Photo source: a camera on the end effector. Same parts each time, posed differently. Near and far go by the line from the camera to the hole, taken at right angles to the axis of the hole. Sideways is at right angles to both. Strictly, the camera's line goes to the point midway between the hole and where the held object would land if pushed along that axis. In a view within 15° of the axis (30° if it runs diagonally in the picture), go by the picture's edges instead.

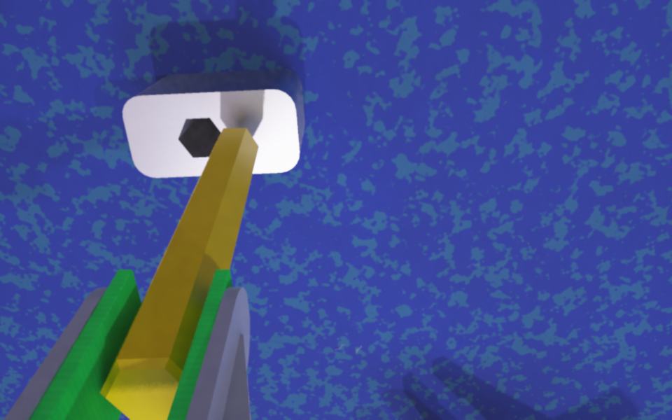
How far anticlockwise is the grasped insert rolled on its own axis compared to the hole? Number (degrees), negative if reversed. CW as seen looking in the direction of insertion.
-3

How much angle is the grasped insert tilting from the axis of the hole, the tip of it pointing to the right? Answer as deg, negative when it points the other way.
-3

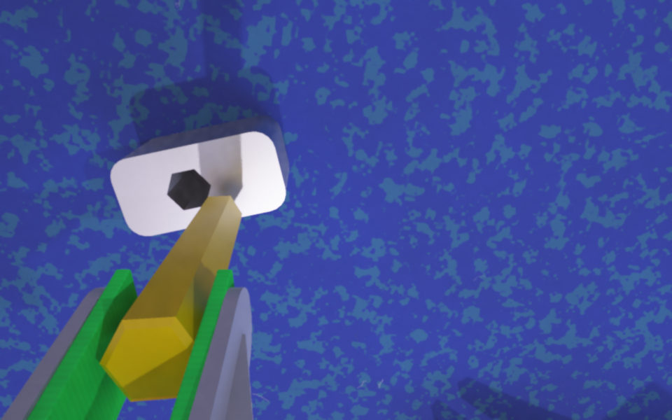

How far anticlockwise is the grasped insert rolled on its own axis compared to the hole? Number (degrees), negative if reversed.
-11

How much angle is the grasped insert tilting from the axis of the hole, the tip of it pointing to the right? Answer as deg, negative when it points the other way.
-4

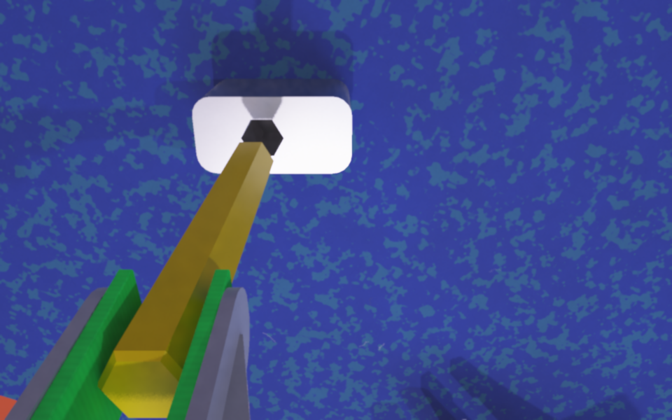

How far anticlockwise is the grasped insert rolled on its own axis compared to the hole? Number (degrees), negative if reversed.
0

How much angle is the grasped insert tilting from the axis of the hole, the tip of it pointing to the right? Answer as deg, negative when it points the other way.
0
